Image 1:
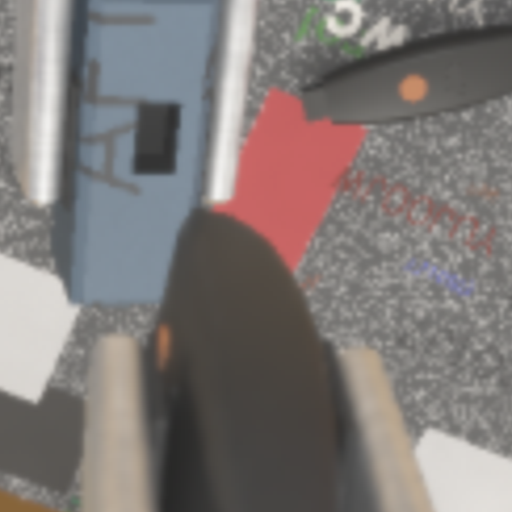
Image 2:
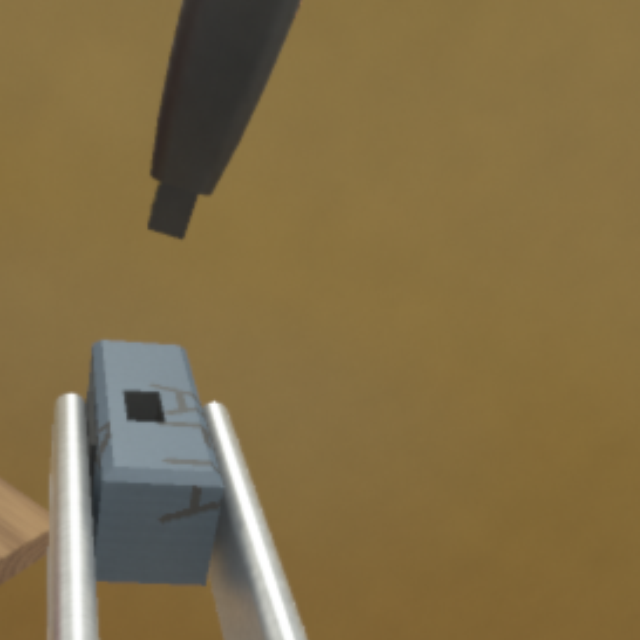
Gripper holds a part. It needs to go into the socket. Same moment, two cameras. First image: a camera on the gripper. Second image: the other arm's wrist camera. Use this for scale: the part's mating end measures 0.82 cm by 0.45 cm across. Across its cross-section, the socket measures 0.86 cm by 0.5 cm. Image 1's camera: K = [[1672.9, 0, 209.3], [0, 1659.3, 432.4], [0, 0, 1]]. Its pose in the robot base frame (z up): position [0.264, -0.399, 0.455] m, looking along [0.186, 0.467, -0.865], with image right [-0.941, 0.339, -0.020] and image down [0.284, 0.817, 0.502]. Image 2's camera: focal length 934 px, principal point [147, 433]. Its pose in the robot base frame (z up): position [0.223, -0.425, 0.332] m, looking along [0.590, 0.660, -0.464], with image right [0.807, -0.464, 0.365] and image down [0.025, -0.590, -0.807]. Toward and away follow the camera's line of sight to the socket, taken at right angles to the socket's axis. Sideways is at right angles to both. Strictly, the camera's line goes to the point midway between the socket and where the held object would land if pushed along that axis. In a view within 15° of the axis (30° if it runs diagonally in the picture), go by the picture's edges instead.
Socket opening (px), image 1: [156, 139]
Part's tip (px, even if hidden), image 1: [203, 246]
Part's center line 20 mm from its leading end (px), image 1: [218, 333]
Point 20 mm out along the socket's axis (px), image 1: [197, 216]
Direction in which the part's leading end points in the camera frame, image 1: [-0.07, -0.49, 0.87]
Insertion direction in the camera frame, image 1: [-0.23, -0.53, 0.81]
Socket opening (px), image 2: [143, 405]
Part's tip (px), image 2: [166, 224]
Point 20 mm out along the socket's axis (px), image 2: [162, 260]
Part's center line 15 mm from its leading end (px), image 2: [205, 99]
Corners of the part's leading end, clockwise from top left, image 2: [151, 209], [184, 219], [182, 240], [147, 229]
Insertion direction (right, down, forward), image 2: [-0.11, 0.87, 0.49]
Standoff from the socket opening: 24 mm
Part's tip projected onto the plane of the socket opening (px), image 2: [144, 400]
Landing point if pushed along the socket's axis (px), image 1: [153, 151]
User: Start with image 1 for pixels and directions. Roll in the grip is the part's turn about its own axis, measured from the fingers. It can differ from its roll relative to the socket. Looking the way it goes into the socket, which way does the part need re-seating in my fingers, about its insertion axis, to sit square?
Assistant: Counterclockwise
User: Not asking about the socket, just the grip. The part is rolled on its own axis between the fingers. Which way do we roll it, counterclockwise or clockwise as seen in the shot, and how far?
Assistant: Counterclockwise, 8°
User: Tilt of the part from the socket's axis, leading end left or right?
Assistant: Right
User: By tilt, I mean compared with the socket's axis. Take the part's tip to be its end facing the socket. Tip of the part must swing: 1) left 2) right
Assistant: 1
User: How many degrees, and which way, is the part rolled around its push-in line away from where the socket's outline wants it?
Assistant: 8° clockwise.
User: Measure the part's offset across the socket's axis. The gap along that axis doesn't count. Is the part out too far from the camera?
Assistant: Yes
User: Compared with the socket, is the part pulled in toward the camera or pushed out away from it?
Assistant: Pushed out
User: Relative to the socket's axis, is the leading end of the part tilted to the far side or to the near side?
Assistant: Far side
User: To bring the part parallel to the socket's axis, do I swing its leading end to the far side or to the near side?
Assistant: Near side
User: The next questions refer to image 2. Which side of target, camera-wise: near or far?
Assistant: Far.
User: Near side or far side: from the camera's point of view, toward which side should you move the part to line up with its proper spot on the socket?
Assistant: Near side
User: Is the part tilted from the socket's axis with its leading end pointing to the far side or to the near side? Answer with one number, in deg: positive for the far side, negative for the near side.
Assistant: 1
